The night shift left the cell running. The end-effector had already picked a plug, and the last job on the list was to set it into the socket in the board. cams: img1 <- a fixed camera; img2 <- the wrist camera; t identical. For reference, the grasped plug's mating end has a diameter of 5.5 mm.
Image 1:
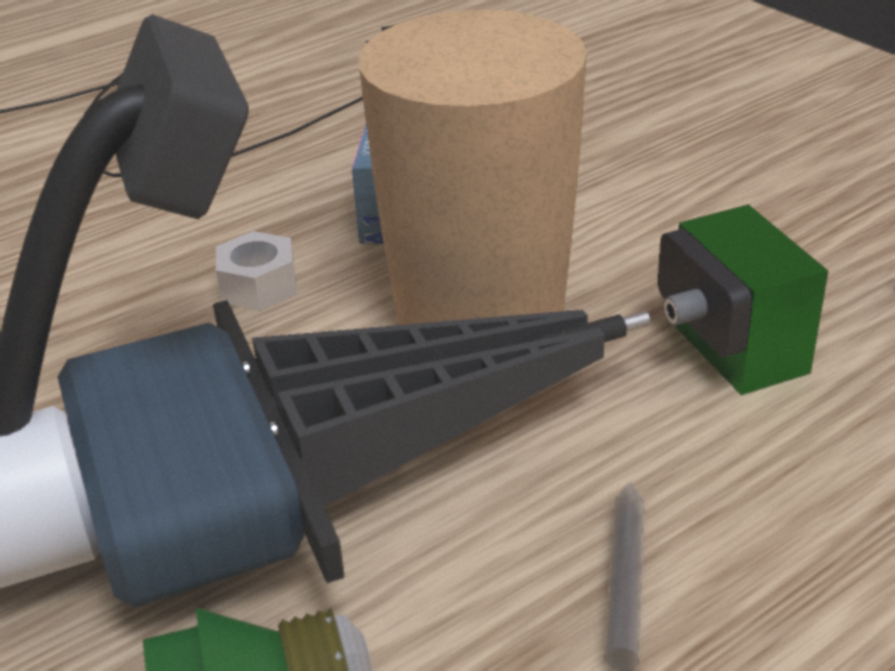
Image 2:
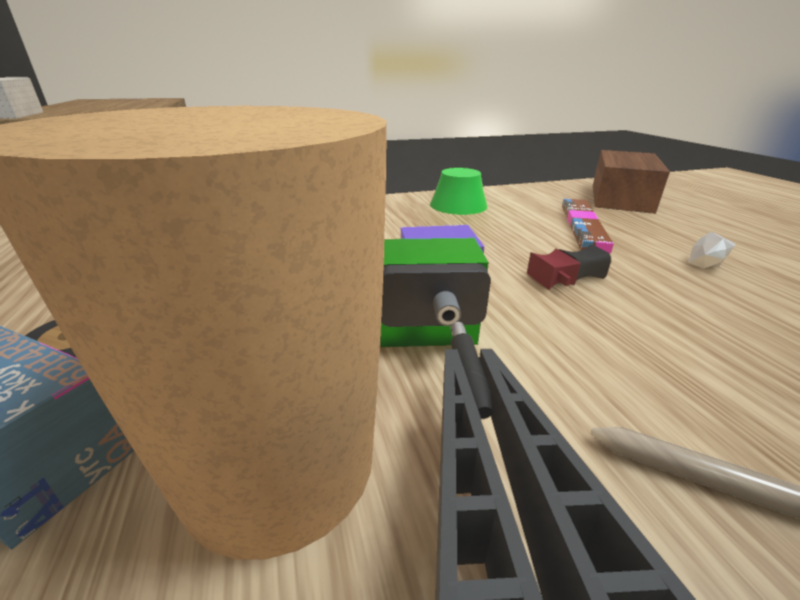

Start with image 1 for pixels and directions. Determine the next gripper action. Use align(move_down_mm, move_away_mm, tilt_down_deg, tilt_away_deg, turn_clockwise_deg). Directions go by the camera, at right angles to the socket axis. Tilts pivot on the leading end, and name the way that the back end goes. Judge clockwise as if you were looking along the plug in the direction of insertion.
align(0.0, 2.1, 0, 0, 0)
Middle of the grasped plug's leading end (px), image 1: [648, 317]
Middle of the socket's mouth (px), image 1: [670, 311]
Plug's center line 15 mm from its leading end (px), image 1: [611, 328]
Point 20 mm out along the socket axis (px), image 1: [622, 325]
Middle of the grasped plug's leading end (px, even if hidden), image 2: [456, 326]
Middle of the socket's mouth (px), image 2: [448, 315]
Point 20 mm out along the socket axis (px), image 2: [456, 342]
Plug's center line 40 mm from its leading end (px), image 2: [477, 394]
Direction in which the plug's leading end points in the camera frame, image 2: [-0.05, -0.51, 0.86]
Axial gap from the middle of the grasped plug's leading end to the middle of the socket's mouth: 10.5 mm
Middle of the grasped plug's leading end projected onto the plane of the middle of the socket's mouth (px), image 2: [452, 312]
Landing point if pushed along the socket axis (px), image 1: [673, 310]
